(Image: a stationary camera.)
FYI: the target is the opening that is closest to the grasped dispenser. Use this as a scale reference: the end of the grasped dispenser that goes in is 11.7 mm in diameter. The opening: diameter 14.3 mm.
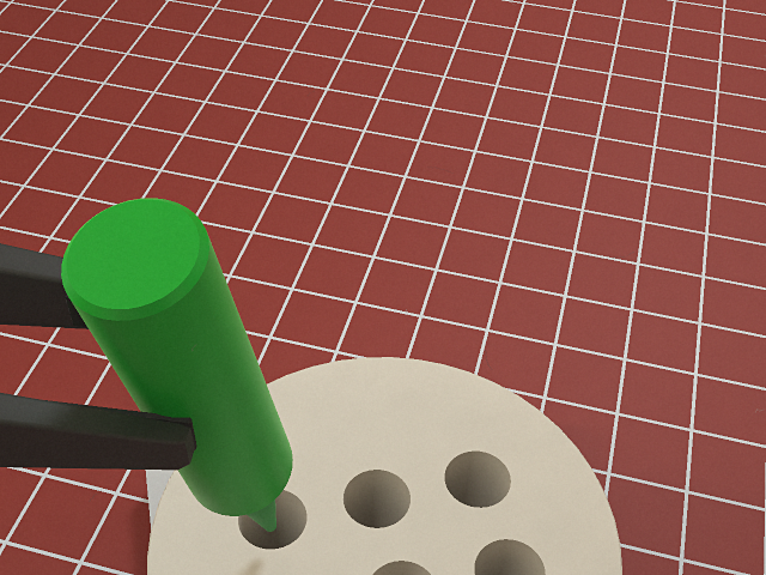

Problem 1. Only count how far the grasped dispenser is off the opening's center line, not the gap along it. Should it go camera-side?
No.
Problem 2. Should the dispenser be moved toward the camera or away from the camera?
away from the camera
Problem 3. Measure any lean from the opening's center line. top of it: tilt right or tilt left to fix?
right
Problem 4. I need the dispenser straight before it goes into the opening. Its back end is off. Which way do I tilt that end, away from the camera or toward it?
Away from the camera.
